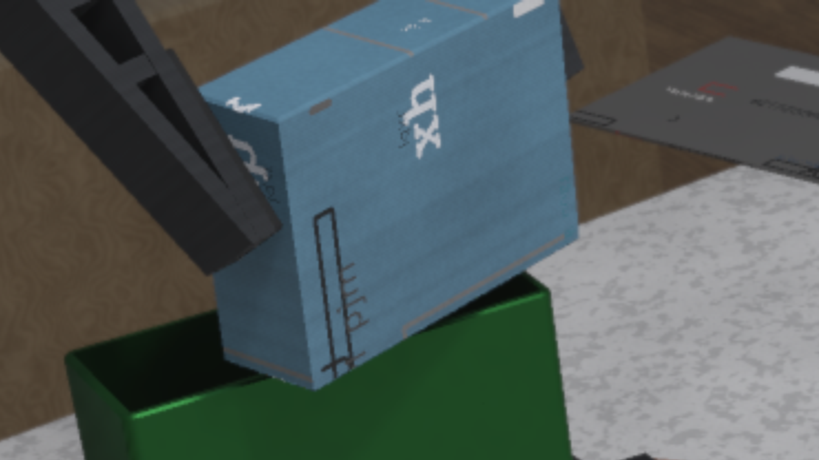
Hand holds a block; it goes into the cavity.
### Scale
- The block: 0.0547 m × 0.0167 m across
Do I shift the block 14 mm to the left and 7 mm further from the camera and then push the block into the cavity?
Not yet. Swing the block's upper end 3 degrees further from the camera, pivoting on its lower end. Turn it 23 degrees clockwise, as seen from its upper end. Then make that move, and guide it straight in.

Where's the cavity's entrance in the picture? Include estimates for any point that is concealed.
(308, 321)

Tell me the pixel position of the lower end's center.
(407, 299)

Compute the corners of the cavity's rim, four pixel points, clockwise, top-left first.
(71, 353), (472, 237), (541, 289), (130, 412)

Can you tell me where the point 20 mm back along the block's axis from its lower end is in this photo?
(392, 169)

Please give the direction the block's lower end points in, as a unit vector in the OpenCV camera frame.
[0.03, 0.85, 0.52]

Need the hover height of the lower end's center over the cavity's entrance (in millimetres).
4

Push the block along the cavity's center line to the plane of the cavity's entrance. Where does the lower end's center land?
(411, 325)

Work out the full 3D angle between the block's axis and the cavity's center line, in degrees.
3
